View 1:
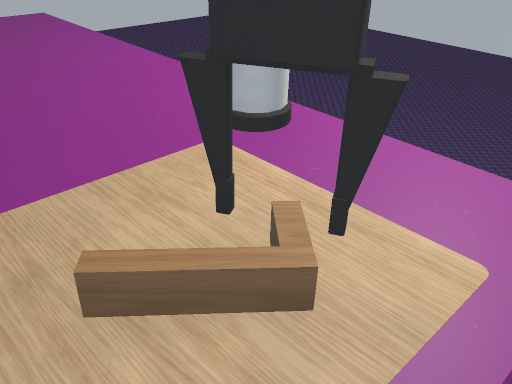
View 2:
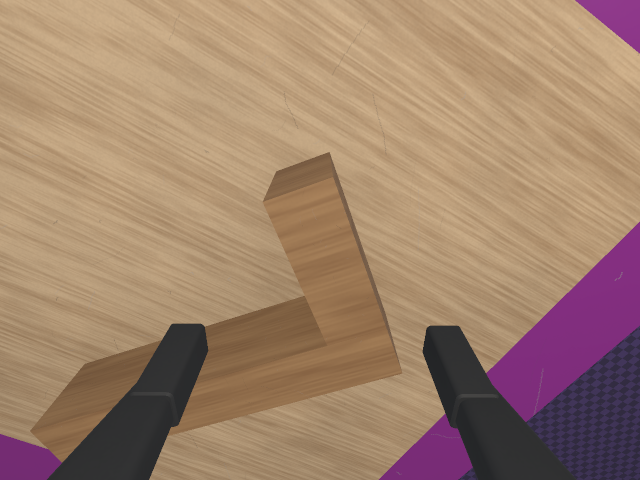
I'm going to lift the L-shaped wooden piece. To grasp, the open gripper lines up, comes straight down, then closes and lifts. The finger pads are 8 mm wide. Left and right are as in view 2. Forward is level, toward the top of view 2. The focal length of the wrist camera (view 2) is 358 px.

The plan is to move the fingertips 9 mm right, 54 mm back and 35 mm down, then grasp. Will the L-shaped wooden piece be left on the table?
Yes

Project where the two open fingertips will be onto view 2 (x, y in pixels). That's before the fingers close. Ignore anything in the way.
(265, 381) and (407, 382)
